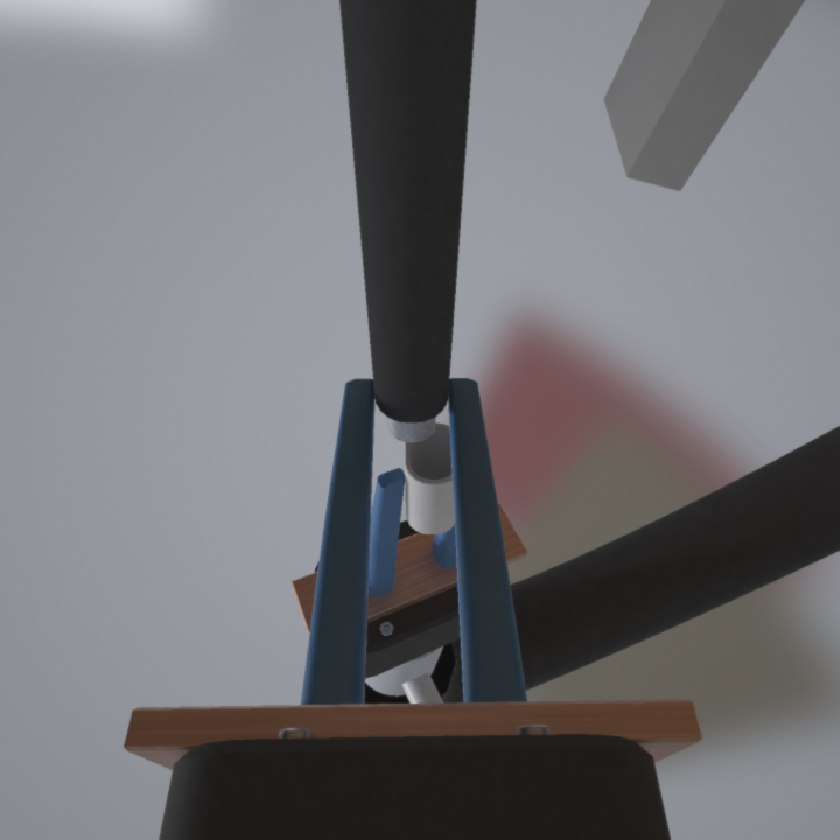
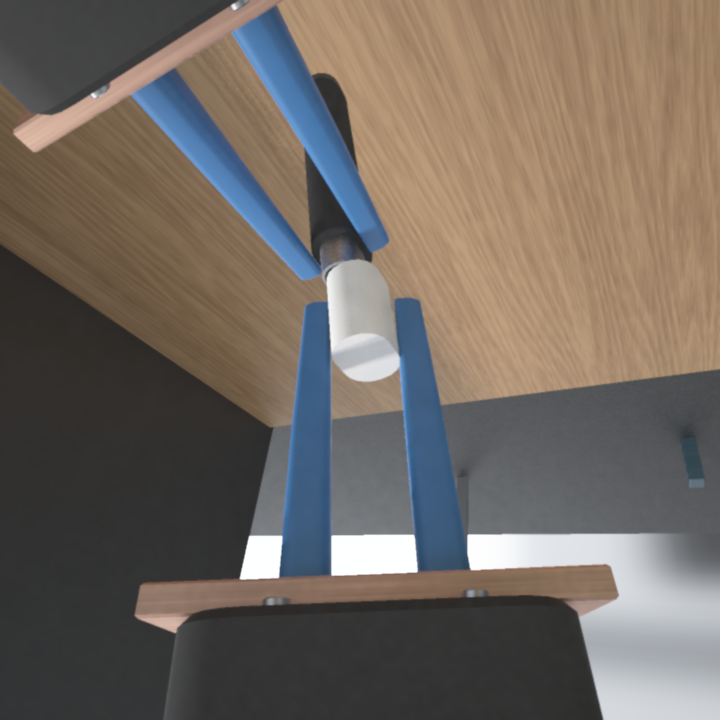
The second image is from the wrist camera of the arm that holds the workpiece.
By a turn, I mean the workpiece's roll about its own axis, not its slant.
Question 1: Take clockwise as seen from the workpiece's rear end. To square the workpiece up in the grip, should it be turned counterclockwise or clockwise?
Clockwise

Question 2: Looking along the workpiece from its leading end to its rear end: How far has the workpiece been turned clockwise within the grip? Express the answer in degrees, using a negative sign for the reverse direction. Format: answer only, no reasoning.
+24

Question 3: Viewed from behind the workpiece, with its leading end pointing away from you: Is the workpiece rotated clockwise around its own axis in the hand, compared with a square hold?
No

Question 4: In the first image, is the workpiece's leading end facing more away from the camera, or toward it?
Toward
